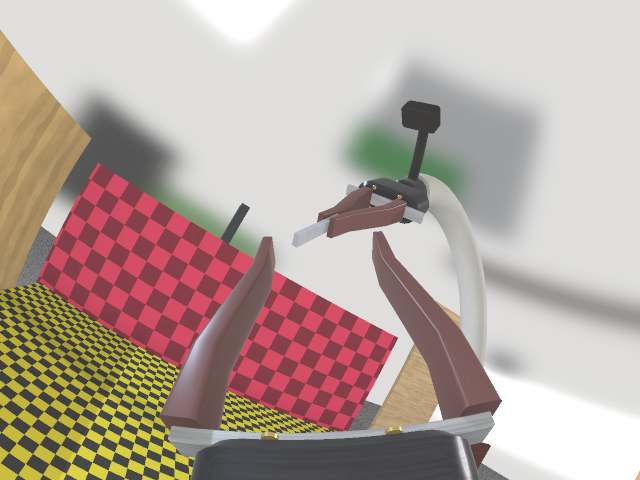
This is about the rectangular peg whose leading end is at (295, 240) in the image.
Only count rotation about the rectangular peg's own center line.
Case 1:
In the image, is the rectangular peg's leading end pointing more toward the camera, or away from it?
toward
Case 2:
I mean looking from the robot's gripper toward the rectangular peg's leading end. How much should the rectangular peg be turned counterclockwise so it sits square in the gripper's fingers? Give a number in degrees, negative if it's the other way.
-4
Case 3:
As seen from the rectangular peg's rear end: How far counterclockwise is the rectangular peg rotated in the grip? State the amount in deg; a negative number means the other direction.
4
